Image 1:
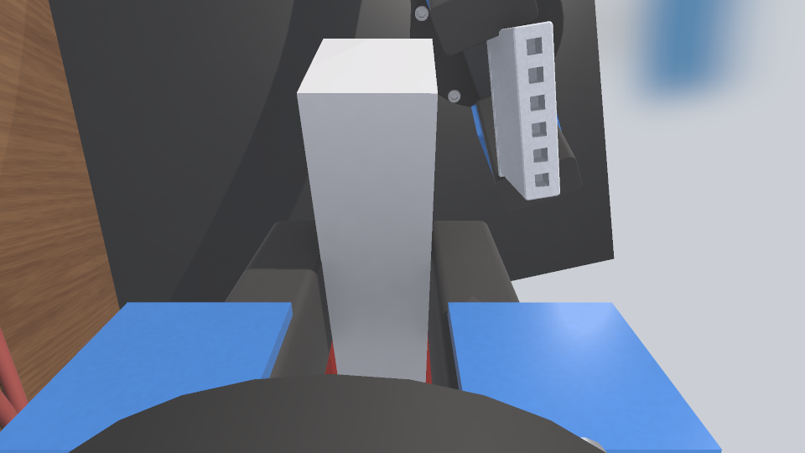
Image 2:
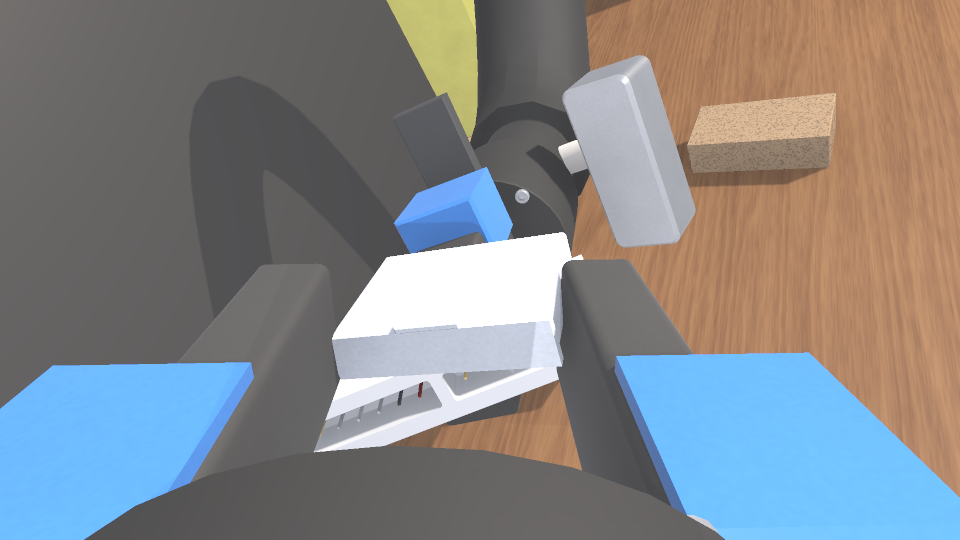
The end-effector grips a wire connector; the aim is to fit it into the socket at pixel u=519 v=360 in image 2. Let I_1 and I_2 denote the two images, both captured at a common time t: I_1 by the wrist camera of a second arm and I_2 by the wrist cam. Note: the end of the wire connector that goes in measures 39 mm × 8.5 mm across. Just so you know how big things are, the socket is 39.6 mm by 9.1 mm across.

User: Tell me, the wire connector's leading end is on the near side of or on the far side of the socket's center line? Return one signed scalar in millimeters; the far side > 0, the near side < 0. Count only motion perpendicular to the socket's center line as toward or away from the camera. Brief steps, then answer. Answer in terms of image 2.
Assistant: Image 2: leading end at (476,262), socket at (519,360)
Image 1: leading end at (538,116), socket at (382,160)
Let g be the gap along the axis, d the offset away from image 2's camera, and s the offset to the right in image 2
s ≈ -7.3 mm
In image 2 it looks -20.9 mm out along the axis: 0.54 g + 0.84 d + 0.04 s = -20.9
In image 1 it looks 13.6 mm out along the axis: 0.5 g - 0.36 d + 0.79 s = 13.6
Solving: g = 14.4 mm, d = -33.8 mm
So: -33.8
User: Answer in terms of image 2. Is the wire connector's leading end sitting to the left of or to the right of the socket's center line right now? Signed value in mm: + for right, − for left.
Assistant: -7.3
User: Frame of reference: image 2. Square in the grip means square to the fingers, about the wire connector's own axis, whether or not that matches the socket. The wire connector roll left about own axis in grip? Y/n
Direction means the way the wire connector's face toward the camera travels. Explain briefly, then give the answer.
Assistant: Across its leading end, its midline runs from (392,273) to (570,250)
Square in the fingers, that would run from (386,251) to (571,274)
So it's rolled about 16° left
So: Yes
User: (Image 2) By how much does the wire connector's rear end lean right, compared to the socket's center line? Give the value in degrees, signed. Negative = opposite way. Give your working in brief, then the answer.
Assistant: Leading end at (476,262)
20 mm back along its center line: (449,322)
If it were straight, that would be at (477,307)
The difference has a component of 30.9 px left
At about 5.74 px/mm, that's 30.9 / 5.74 = 5.4 mm
Its rear end leans asin(5.4 / 20) = 16° that way, so its leading end points right
So: -16
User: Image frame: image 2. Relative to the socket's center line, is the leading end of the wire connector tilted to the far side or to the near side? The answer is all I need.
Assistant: Near side
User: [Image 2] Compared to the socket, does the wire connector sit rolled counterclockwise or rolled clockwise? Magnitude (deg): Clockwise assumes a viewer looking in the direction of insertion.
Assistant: Clockwise, 9 degrees
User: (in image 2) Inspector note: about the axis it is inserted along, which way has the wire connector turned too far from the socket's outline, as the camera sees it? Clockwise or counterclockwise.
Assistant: clockwise
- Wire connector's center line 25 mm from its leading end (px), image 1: (511,104)
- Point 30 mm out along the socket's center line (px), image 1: (388,101)
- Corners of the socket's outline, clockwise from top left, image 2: (440,374), (588,316), (600,346), (456,401)
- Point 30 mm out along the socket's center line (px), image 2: (532,440)
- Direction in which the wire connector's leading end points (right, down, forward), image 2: [0.23, -0.53, 0.81]
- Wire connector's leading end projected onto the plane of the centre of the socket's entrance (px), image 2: (475,237)
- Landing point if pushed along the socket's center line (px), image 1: (553,147)
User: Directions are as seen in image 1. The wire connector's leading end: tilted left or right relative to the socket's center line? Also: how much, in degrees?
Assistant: Right, 7 degrees
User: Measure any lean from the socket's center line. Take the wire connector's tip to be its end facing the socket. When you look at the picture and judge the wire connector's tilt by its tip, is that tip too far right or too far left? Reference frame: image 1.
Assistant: The tip is too far right.
